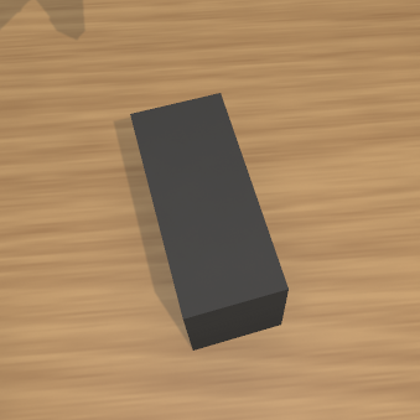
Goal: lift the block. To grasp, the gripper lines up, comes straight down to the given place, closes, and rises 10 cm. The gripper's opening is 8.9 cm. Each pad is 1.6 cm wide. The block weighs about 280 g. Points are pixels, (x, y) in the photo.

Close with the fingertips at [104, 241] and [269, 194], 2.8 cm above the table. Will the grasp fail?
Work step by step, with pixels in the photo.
Way in: clear.
The fingers overlap it by 2.9 cm from their tips.
Width at the pads: 4.7 cm
Once gripped, the pads press on it head-on.
Weight: about 280 g
Center of mass: [206, 221], 0.5 cm horizontally from the middle of where it's gripped
The pads can hold that.
Answer: No.
